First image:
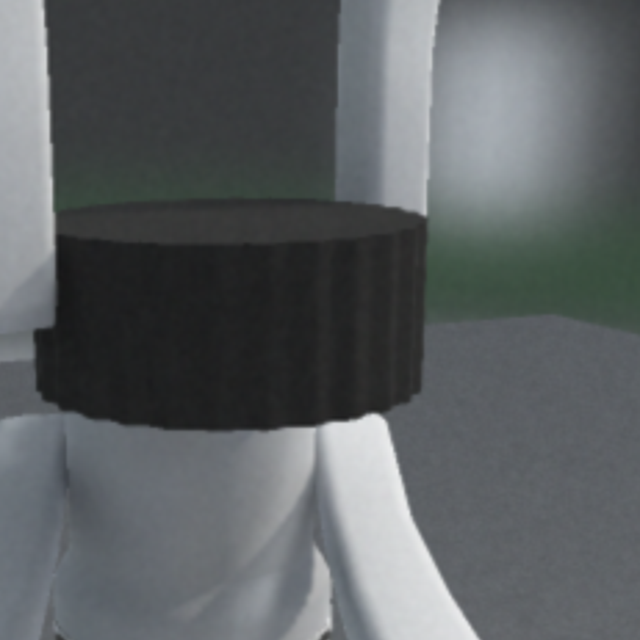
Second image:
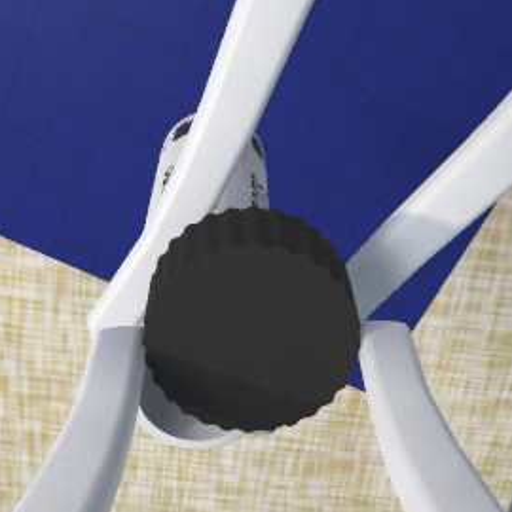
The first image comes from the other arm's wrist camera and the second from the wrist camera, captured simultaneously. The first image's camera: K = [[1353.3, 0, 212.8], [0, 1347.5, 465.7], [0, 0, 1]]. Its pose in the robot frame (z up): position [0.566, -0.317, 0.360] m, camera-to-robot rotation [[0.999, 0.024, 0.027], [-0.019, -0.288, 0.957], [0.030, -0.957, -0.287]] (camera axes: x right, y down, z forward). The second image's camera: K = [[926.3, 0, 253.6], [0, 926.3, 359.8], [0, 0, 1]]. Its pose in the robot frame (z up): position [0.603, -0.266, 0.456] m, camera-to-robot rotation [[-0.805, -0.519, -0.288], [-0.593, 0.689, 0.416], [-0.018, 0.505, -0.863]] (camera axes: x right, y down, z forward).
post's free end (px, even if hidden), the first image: (189, 344)
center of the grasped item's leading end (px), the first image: (229, 381)
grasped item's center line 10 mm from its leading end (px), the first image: (228, 250)
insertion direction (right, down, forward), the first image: [0.01, 0.96, 0.29]
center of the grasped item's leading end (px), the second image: (250, 300)
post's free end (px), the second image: (196, 392)
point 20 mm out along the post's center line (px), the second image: (190, 473)
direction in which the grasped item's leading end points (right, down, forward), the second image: [-0.02, -0.52, 0.85]
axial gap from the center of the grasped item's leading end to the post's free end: 1 mm
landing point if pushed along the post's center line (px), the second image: (250, 297)
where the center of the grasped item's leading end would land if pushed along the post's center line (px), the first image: (229, 392)
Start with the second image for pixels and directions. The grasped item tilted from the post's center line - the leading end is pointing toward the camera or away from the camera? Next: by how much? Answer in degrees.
0 degrees
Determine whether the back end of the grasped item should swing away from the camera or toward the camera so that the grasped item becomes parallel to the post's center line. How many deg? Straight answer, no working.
0 degrees
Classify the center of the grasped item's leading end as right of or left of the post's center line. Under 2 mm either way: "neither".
right
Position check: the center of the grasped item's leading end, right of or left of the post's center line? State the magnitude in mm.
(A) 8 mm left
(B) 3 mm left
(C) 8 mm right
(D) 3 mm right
C
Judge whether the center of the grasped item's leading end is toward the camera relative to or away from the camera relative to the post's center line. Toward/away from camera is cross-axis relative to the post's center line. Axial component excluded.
toward
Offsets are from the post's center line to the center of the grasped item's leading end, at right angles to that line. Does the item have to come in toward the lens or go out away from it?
out
